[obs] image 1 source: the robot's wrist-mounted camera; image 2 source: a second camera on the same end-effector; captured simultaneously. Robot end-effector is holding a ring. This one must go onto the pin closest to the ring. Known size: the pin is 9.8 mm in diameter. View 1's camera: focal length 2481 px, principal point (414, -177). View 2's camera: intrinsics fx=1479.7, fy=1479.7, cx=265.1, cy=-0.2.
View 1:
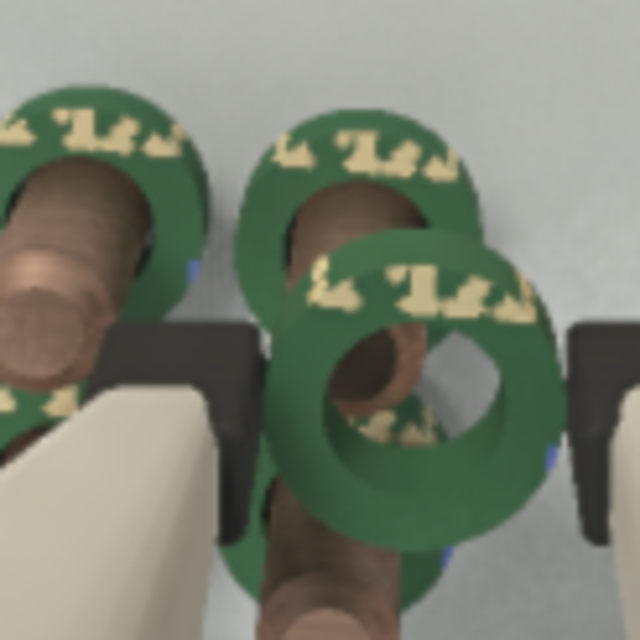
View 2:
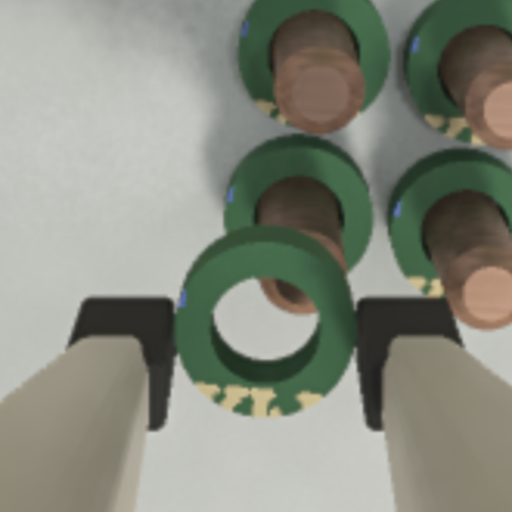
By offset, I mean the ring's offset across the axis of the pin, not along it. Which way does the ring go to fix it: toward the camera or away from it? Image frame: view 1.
Away from the camera, 2 mm.
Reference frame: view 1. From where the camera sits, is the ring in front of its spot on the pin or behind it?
in front
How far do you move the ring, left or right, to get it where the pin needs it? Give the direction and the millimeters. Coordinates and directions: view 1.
4 mm left
